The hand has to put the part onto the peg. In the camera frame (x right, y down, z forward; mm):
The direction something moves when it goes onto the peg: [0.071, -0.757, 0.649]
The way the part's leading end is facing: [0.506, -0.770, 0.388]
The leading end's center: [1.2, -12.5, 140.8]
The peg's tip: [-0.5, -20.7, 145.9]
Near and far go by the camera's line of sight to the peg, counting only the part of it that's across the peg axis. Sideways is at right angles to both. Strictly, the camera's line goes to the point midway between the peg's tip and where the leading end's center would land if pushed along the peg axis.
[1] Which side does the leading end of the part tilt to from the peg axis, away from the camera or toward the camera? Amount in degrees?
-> toward, 15°

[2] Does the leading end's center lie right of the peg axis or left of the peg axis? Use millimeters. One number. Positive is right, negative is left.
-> 3

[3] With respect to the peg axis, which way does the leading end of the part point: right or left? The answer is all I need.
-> right

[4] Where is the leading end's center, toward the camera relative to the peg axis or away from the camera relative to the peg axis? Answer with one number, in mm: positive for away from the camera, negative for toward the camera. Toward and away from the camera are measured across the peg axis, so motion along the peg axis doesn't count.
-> 1
